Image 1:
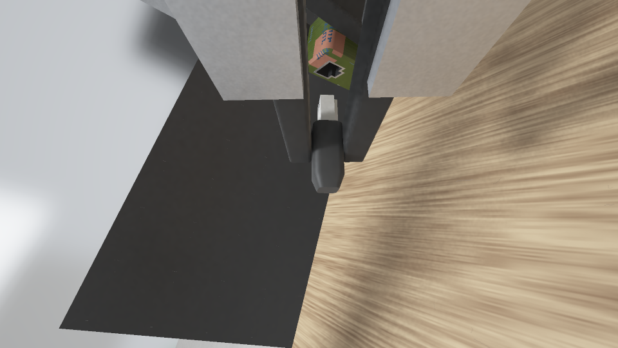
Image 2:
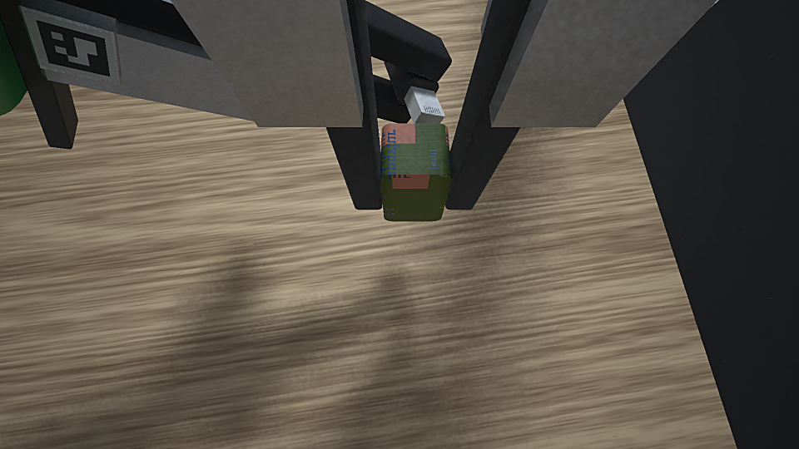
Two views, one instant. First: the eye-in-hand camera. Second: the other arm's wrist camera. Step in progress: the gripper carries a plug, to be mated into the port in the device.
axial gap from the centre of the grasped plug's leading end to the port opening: 13.3 mm
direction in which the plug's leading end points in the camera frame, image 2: [0.27, 0.87, -0.42]

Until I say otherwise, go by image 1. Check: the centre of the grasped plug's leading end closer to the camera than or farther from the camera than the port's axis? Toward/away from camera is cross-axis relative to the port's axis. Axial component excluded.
farther

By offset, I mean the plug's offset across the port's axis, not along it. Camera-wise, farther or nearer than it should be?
Farther
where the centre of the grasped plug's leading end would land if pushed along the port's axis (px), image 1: (329,76)
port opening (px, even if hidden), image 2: (418,140)
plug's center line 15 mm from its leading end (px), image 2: (418,94)
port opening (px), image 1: (328,70)
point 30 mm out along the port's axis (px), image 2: (417,82)
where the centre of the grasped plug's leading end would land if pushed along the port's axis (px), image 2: (431,147)
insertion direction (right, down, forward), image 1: [0.15, -0.98, 0.10]
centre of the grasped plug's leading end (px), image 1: (325,101)
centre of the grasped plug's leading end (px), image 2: (429,120)
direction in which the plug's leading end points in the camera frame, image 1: [0.00, -0.95, 0.32]
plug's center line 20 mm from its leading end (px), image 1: (326,137)

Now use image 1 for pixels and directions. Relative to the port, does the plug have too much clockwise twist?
No.

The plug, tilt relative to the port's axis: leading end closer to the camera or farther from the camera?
farther

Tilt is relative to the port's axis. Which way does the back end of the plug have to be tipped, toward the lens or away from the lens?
Away from the lens

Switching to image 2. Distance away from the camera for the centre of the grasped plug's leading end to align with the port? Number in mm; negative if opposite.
-4.2

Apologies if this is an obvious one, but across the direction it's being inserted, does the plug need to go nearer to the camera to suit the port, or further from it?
nearer

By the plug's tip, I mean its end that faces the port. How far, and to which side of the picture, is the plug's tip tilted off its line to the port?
15° to the right
